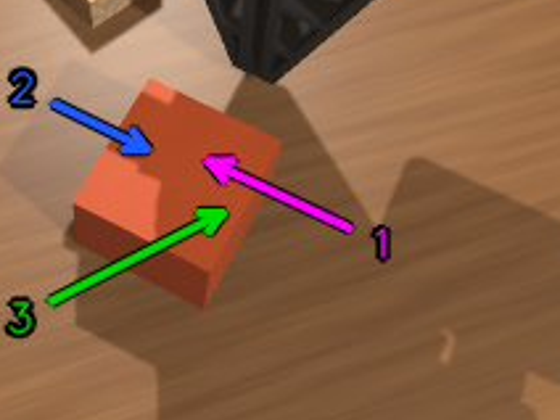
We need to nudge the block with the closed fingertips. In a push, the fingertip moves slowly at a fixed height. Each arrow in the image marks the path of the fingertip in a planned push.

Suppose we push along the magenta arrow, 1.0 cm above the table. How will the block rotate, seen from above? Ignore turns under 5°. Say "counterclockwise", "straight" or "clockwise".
counterclockwise
